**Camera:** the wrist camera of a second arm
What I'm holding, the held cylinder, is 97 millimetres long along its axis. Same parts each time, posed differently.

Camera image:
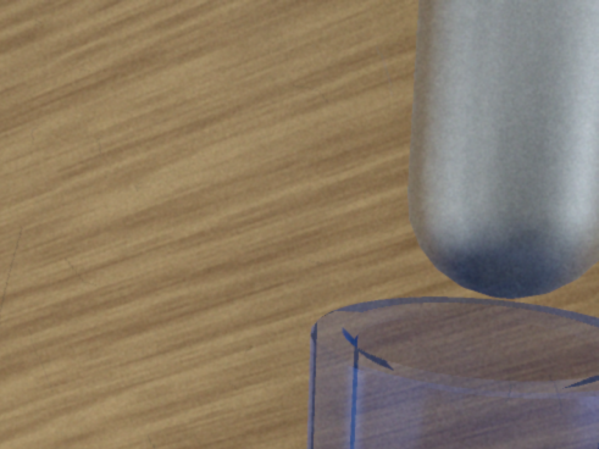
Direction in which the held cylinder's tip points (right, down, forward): [0.00, 0.97, 0.23]

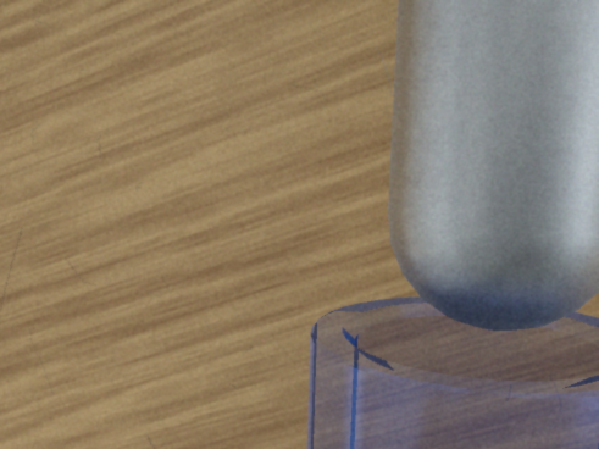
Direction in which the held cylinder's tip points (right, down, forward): [0.00, 0.97, 0.23]

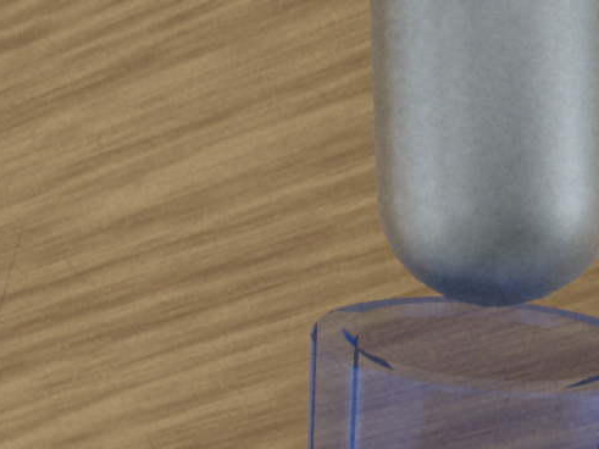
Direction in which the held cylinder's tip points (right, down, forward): [0.07, 0.98, 0.19]

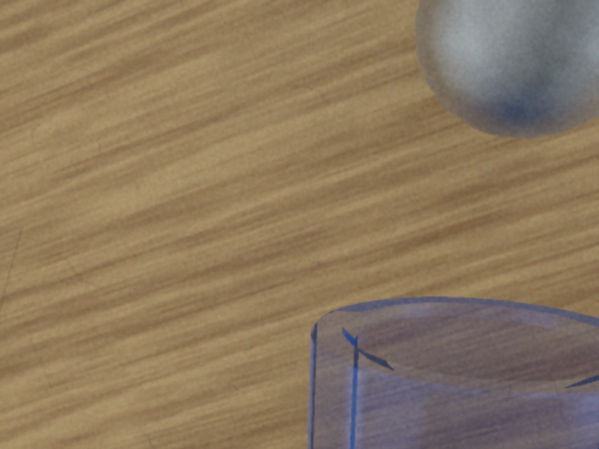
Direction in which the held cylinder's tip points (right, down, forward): [-0.25, 0.85, 0.47]

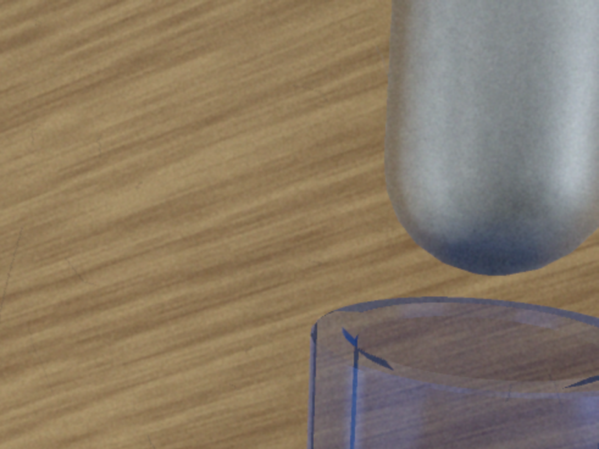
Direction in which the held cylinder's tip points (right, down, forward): [0.00, 0.97, 0.23]

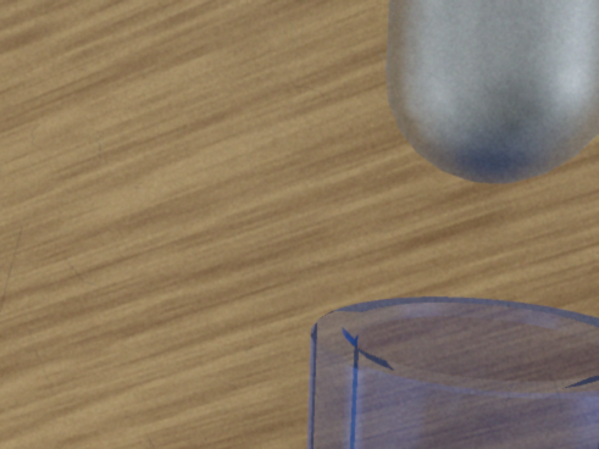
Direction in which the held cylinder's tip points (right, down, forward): [0.00, 0.97, 0.23]

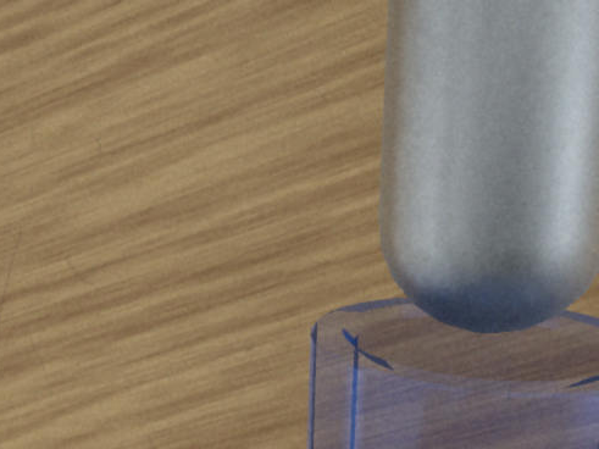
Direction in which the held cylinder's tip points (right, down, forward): [0.00, 0.97, 0.23]
